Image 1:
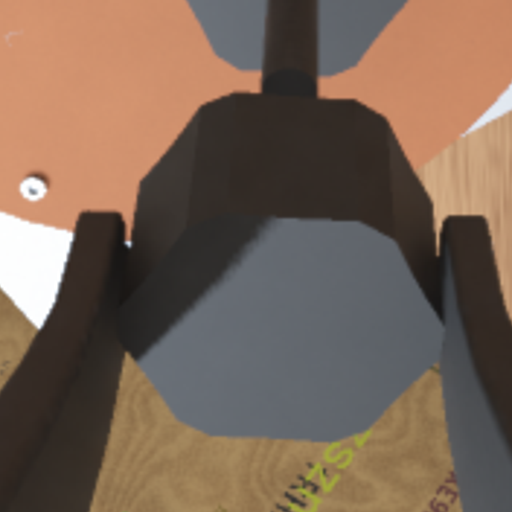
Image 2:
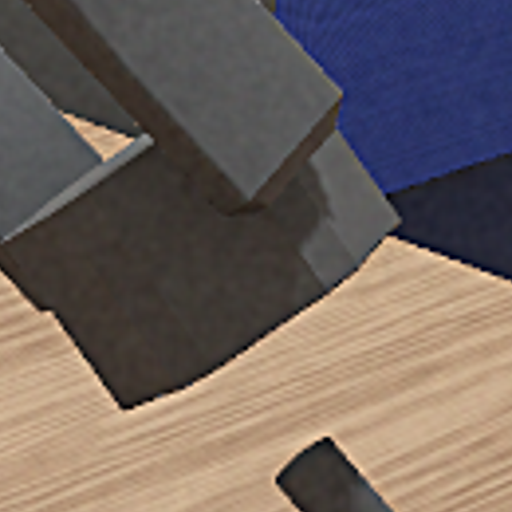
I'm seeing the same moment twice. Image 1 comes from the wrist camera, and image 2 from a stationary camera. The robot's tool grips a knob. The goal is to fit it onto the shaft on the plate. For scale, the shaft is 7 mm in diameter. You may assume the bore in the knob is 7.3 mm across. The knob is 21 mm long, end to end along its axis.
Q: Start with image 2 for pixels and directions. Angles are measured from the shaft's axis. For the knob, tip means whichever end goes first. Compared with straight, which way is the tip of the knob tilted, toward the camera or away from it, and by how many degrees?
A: Toward the camera, 3°
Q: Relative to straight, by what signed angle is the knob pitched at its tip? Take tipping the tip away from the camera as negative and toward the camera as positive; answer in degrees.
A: +3°
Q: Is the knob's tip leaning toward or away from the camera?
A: It's leaning toward the camera.
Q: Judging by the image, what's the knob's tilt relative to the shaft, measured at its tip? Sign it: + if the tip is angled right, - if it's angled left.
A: -5°
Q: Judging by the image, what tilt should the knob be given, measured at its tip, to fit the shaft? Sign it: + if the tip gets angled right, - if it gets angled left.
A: 5°
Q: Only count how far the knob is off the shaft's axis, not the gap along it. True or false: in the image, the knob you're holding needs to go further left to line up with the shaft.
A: True
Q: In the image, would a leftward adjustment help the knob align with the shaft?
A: Yes
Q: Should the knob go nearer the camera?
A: Yes
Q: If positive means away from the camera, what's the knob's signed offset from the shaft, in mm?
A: +3.7 mm
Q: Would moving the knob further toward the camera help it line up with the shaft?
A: Yes
